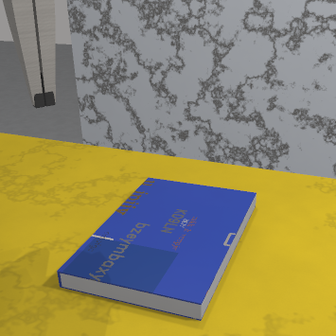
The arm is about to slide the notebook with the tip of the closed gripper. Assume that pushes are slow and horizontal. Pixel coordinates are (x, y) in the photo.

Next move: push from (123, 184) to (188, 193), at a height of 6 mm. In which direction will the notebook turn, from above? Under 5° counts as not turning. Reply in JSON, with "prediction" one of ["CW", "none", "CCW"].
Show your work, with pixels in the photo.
In the photo, it goes mostly right.
The center of mass is at (169, 234).
The push's line passes above the center of mass.
Pushing right, above the center of mass, turns it clockwise.
Answer: {"prediction": "CW"}
